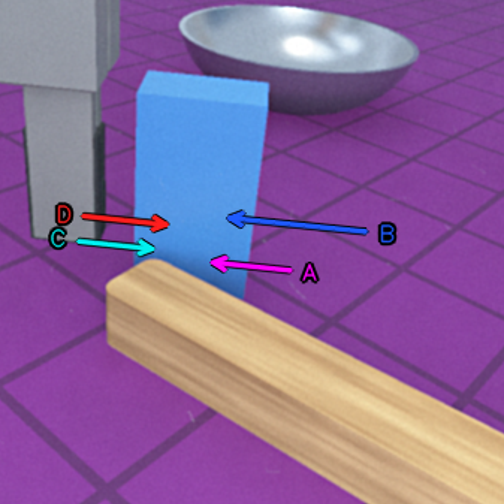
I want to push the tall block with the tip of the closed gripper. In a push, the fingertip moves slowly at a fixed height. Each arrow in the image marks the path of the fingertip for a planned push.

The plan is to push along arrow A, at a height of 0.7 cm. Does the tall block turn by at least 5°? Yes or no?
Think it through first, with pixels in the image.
The push goes from (290, 270) to (213, 262).
In the image, it goes mostly left.
The center of mass is at (197, 189). Projected to the push's height, it's at (192, 260).
The push's line passes through the center of mass.
Pushing left, through the center of mass, slides it with almost no turn.
Answer: No
